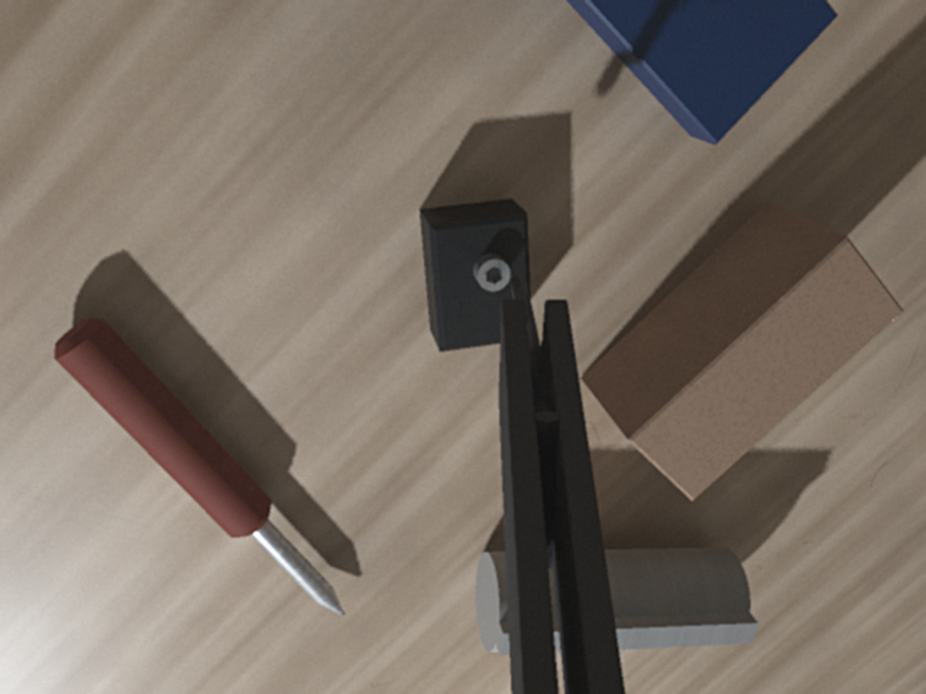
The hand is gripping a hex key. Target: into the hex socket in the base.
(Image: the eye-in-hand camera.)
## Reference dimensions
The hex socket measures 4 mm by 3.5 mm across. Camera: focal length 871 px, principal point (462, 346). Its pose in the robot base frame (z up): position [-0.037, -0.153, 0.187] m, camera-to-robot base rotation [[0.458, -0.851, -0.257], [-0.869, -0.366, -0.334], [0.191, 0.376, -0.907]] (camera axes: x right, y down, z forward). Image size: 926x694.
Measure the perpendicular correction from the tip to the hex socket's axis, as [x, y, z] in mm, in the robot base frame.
[-2.0, 3.0, 0.0]
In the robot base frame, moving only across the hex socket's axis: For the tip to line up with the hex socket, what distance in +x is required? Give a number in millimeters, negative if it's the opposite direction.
-2
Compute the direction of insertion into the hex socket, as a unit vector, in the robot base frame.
[0.00, 0.00, -1.00]
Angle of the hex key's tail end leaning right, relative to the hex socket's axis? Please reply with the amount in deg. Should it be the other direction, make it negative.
-11.0
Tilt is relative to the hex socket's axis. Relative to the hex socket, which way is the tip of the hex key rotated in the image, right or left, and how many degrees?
Right, 11.0 degrees
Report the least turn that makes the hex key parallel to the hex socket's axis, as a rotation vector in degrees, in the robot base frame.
[10, 5, 0]
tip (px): (518, 282)
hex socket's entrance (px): (494, 275)
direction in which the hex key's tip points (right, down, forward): [0.00, -0.38, 0.93]
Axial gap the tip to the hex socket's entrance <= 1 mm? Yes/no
no
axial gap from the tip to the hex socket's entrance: 6 mm
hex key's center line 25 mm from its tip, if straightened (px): (554, 326)
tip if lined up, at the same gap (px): (501, 284)
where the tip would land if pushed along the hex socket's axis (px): (511, 272)
